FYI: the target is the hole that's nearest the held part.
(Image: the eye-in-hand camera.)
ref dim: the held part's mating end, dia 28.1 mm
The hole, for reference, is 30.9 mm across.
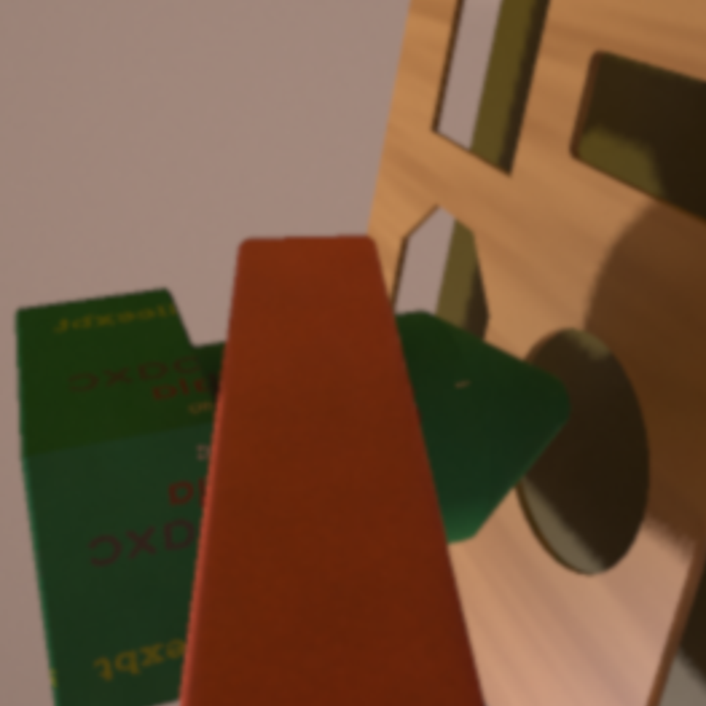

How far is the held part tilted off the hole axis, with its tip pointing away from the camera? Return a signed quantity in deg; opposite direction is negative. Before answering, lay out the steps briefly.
If it were straight, the held part would be seen about 56° from end-on
It's seen about 62° from end-on
Its tail end leans 62 - 56 = 6° away from the camera, so its tip points toward the camera
=> -6
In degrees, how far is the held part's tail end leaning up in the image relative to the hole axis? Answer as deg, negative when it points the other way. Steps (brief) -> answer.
Tip at (557, 399)
50 mm back along its center line: (169, 475)
If it were straight, that would be at (172, 406)
The difference has a component of 70.0 px down in the image
At about 9.24 px/mm, that's 70.0 / 9.24 = 7.6 mm
Its tail end leans asin(7.6 / 50) = 9° that way, so its tip points up in the image
=> -9
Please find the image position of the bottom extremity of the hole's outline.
(580, 574)
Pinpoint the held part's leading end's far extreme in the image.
(546, 399)
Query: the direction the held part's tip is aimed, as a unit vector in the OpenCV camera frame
[0.95, -0.11, 0.30]
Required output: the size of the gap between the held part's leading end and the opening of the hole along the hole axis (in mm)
2.3 mm
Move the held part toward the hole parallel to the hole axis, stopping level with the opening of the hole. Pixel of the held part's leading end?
(572, 398)
